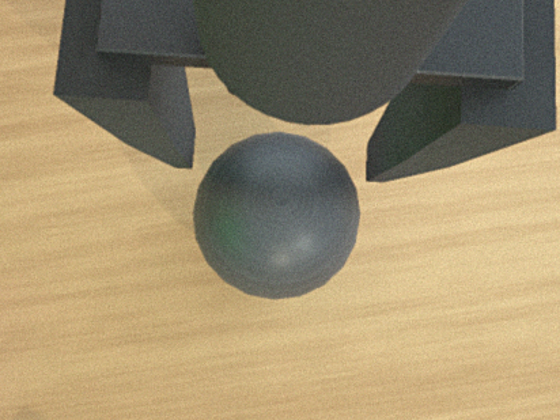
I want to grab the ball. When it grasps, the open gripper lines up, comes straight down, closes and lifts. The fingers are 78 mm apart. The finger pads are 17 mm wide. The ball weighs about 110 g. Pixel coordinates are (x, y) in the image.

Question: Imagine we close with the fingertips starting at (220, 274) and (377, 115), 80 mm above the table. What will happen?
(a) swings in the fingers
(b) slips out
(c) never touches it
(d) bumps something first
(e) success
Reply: c
